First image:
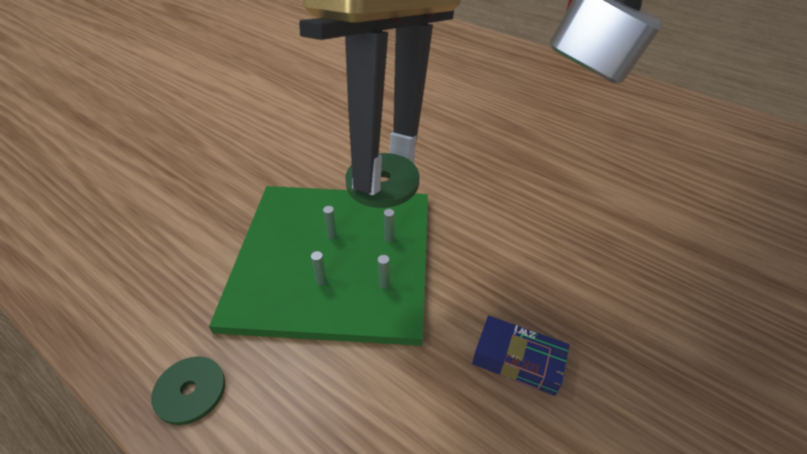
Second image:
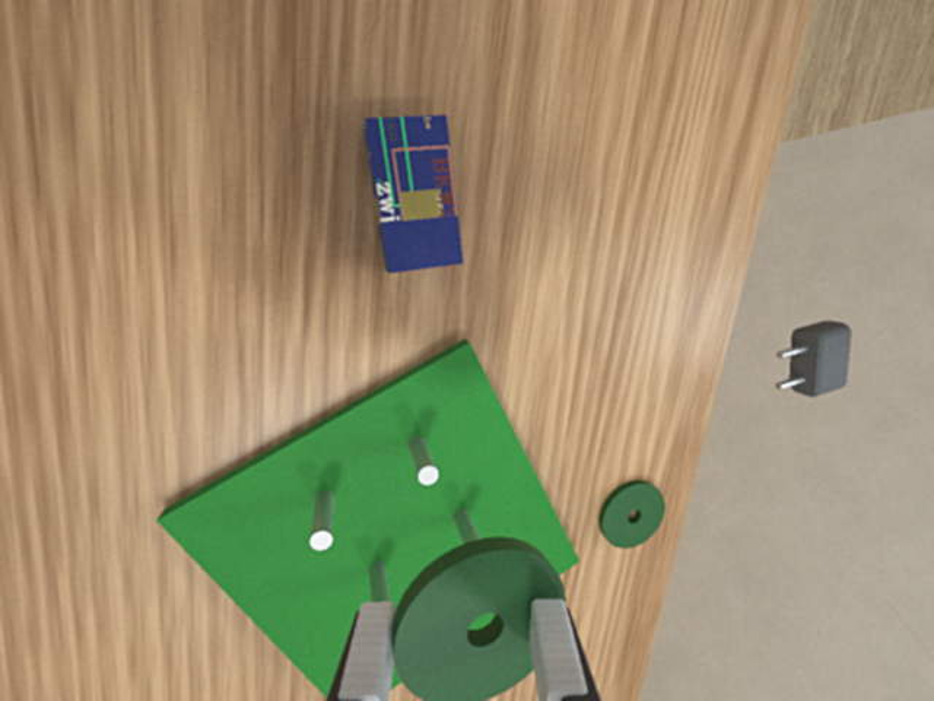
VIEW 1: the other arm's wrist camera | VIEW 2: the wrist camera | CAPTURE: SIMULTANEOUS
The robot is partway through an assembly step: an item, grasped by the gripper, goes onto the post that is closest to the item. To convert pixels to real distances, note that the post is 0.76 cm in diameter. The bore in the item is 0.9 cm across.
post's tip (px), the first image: [383, 259]
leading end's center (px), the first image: [382, 182]
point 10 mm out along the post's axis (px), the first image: [383, 249]
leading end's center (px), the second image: [478, 613]
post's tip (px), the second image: [428, 475]
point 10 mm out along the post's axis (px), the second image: [433, 489]
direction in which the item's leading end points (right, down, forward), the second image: [-0.32, -0.23, 0.92]
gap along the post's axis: 67.4 mm
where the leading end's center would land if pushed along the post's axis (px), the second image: [426, 474]
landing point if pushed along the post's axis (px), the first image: [384, 259]
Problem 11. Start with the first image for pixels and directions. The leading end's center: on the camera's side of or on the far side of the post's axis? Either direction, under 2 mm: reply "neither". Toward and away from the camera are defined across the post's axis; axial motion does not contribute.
neither
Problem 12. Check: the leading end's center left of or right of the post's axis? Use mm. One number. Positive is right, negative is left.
0.9
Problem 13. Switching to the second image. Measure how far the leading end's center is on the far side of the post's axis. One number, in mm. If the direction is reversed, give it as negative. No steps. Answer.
-0.9
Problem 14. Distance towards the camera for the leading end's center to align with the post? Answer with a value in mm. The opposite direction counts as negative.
-0.9
